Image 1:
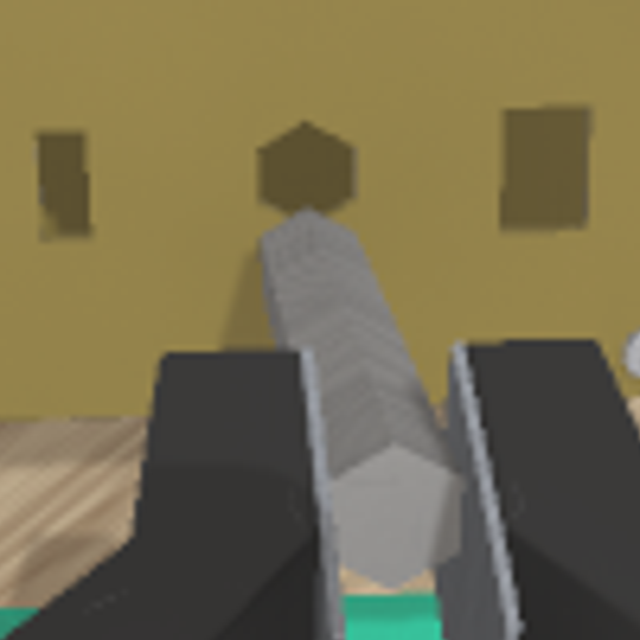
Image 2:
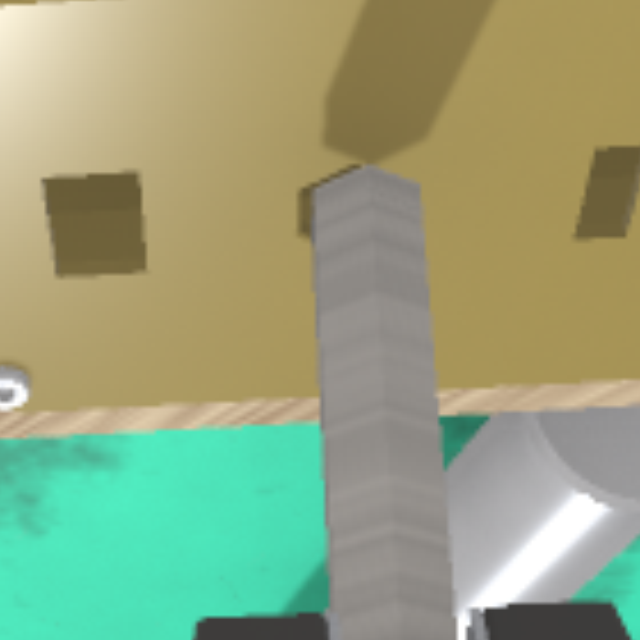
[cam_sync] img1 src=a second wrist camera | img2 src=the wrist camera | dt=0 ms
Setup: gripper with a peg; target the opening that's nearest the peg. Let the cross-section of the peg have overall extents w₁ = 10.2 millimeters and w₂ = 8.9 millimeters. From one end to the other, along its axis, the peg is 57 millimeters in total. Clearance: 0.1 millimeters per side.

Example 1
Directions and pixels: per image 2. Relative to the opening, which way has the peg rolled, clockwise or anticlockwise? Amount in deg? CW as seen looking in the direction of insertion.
0°
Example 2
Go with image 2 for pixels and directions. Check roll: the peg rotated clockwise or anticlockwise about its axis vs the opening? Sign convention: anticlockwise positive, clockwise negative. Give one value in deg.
0
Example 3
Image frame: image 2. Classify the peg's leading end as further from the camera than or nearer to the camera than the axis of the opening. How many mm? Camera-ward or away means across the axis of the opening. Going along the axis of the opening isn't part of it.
Nearer, 6 mm
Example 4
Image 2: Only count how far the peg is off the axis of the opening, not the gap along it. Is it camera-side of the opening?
Yes.
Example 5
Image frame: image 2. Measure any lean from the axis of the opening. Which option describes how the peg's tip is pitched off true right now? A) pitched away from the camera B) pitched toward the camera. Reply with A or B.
B
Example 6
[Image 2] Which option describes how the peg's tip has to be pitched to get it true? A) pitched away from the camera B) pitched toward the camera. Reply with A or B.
A
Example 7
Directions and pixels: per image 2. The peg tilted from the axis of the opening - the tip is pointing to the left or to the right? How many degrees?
Right, 1°
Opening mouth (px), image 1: [306, 176]
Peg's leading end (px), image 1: [308, 260]
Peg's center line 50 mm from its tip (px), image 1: [379, 474]
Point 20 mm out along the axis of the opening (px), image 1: [326, 246]
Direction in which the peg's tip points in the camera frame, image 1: [0.04, -0.41, 0.91]
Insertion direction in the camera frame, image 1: [0.06, -0.46, 0.89]
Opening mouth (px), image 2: [350, 210]
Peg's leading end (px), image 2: [364, 207]
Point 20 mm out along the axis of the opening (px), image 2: [366, 385]
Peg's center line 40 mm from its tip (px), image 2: [391, 623]
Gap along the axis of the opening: 6 mm
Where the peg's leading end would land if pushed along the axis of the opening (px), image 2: [359, 156]
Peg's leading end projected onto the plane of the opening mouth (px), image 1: [303, 239]
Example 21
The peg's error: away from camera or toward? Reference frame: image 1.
Away from the camera.
